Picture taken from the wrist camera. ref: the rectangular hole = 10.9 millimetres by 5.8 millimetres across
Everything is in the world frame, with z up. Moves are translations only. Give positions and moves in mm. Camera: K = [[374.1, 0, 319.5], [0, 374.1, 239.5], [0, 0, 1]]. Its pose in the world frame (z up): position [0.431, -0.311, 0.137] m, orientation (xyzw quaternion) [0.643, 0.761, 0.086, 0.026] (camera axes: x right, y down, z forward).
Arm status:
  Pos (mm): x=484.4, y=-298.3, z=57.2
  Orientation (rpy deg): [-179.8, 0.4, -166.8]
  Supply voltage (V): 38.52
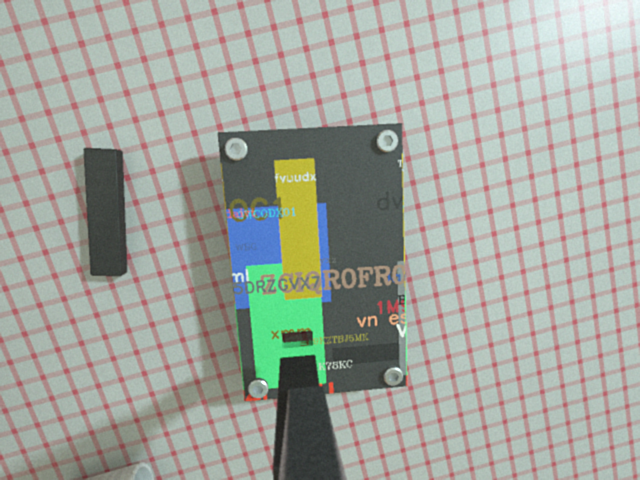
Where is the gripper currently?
x=484.4, y=-298.3, z=57.2
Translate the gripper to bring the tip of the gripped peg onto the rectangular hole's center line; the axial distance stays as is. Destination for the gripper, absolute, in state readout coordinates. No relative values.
x=484.4, y=-298.3, z=57.2
